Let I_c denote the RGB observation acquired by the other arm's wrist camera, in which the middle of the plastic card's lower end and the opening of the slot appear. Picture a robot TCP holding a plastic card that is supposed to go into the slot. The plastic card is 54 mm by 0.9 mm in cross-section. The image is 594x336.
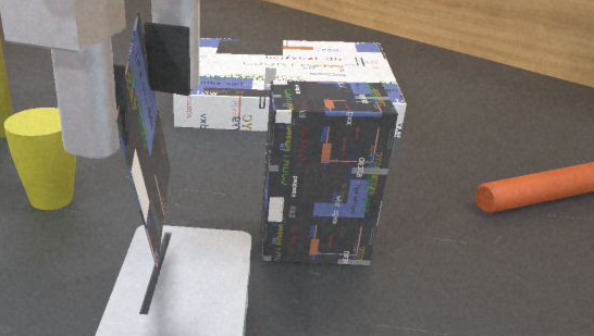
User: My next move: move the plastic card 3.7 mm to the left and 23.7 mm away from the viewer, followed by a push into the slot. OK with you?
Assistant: No. That move goes the wrong way. Tilt the plastic card's back end 7° to the right and 21° away from the viewer, pivoting on its tip. Turn it 2° clockwise, as seen from its back end. Shift the plastic card 3.7 mm to the left and 23.7 mm toward the viewer. Then slide it straight in.
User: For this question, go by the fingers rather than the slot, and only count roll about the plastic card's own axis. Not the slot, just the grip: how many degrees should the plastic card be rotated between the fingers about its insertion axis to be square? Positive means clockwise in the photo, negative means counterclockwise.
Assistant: 20°
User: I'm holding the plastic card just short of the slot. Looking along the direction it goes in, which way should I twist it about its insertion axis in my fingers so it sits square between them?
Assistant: Clockwise
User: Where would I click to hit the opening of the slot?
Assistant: (157, 269)
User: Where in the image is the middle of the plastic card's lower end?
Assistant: (163, 215)
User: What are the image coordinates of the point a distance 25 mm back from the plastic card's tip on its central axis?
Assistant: (155, 179)
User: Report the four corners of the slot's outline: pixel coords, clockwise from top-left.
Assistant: (165, 232), (171, 232), (147, 313), (140, 313)
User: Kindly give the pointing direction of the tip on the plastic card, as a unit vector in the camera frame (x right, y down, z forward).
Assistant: [0.12, 0.60, 0.79]
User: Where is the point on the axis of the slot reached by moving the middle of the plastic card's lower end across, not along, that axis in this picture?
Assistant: (156, 246)
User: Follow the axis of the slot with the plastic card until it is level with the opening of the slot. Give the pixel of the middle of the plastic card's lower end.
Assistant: (164, 237)
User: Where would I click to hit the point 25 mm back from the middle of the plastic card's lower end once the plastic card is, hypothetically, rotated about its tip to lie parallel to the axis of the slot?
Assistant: (161, 165)
